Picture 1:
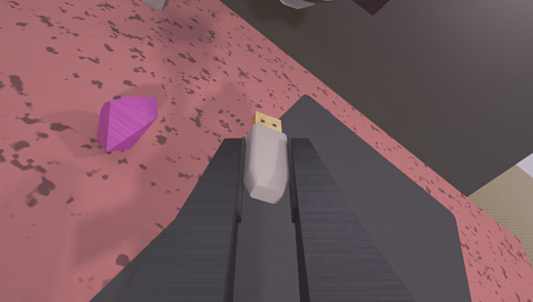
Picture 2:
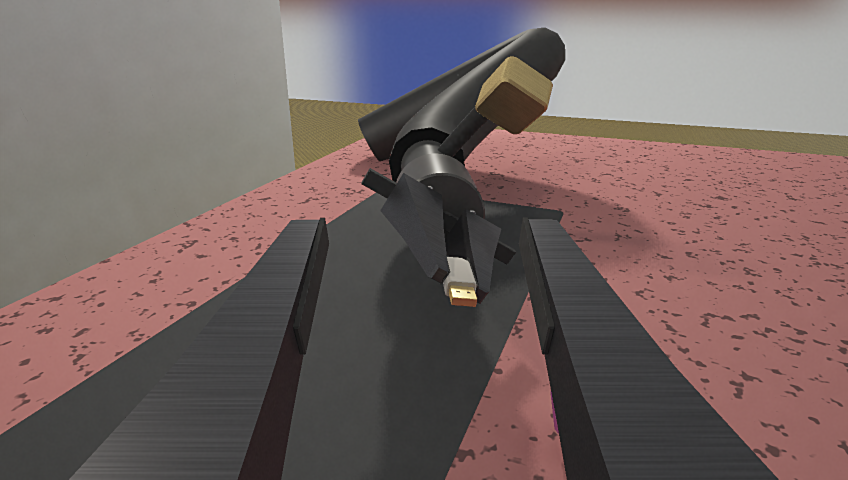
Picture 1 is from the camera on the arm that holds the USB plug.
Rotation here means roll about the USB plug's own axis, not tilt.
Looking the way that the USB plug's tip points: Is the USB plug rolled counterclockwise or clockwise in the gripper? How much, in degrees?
clockwise, 24°
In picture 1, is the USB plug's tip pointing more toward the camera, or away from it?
away
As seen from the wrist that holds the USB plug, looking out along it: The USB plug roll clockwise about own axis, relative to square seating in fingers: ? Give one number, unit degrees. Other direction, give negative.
24
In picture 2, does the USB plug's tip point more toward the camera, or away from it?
toward
